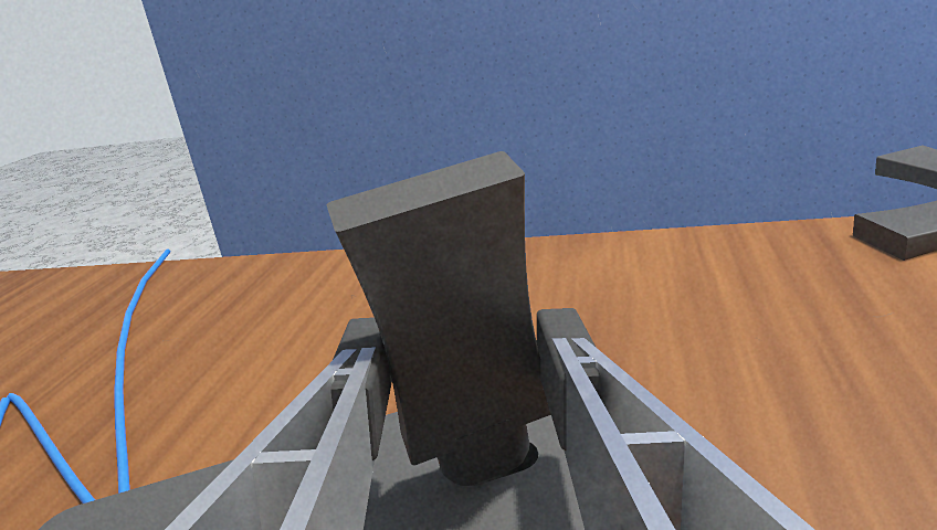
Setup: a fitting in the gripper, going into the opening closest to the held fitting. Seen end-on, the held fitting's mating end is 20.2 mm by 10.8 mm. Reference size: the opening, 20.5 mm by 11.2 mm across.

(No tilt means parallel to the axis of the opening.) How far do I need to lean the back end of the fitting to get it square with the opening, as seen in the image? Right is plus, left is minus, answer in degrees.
2°
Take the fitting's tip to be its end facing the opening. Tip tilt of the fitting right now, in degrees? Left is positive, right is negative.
-2°
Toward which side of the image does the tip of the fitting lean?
Right
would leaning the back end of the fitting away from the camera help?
yes
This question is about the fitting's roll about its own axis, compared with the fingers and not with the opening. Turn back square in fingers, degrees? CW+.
+16°
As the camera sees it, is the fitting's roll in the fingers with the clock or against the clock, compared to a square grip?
against the clock
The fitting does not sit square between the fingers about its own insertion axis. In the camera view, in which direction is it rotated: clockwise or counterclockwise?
Counterclockwise
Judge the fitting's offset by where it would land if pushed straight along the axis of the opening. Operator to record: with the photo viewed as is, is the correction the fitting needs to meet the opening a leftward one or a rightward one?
Rightward
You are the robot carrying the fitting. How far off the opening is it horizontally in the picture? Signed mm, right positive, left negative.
-2 mm
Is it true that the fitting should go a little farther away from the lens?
Yes
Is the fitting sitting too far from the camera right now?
No
